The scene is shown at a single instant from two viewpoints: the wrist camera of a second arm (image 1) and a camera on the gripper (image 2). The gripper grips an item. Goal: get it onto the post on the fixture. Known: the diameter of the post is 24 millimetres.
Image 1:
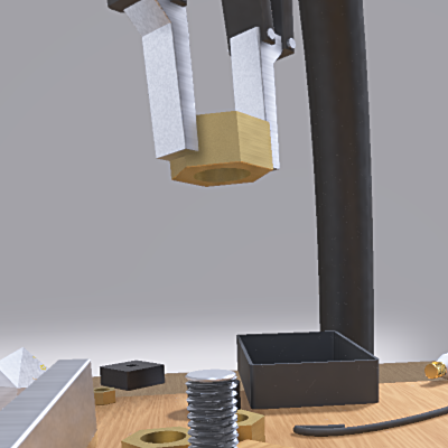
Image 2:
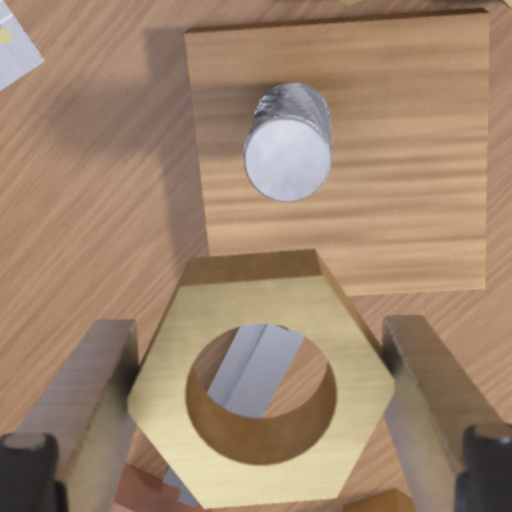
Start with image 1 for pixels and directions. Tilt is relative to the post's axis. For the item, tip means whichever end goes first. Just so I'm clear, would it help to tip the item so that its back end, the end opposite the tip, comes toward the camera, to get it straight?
Yes
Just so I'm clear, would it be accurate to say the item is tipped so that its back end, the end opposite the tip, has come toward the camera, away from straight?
No
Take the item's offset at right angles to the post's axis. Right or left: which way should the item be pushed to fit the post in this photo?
It should be pushed to the left.
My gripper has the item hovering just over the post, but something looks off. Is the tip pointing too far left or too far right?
Too far right.
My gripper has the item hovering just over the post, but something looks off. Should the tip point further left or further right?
Further left.
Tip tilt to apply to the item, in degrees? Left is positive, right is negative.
+3°
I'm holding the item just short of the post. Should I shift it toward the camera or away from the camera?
I should shift it away from the camera.
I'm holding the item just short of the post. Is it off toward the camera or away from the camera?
It's off toward the camera.
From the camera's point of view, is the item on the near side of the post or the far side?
The near side.
